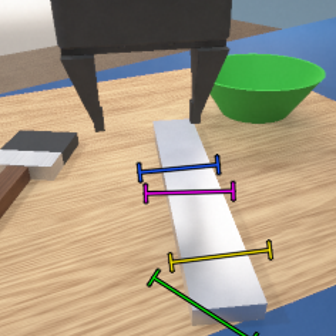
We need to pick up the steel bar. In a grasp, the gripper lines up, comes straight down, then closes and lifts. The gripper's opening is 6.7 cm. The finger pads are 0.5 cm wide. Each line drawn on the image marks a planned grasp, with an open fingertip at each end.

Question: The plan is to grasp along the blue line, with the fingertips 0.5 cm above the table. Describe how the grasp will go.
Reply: It swings in the fingers, since they grip too far from its center of mass.
